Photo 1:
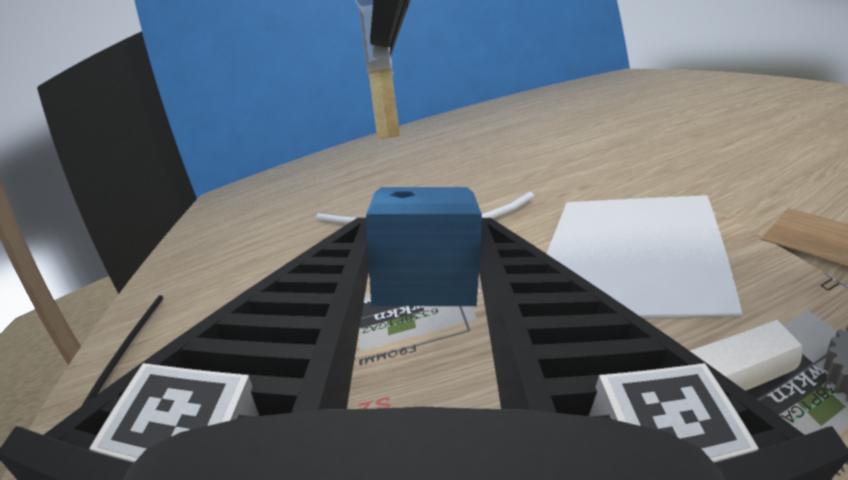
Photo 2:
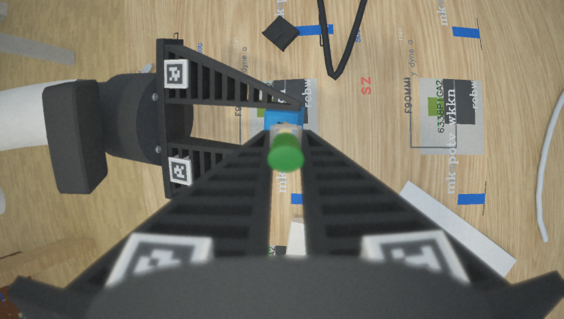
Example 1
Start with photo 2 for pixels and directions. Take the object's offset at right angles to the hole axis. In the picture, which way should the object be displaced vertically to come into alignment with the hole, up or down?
Down
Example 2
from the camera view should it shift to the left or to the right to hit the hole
to the left
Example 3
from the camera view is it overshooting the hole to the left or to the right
to the right
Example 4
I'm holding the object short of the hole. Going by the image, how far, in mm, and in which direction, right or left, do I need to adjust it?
5.7 mm, left
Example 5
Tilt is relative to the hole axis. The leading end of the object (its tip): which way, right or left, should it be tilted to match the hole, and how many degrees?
Right, 12°
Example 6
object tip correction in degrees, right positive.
12
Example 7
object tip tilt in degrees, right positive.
-12
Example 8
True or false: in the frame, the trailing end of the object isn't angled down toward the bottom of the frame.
True
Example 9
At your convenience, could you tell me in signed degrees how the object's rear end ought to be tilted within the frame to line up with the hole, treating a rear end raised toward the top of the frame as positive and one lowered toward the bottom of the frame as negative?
-7°
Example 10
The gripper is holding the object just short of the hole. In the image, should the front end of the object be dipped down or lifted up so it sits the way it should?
up
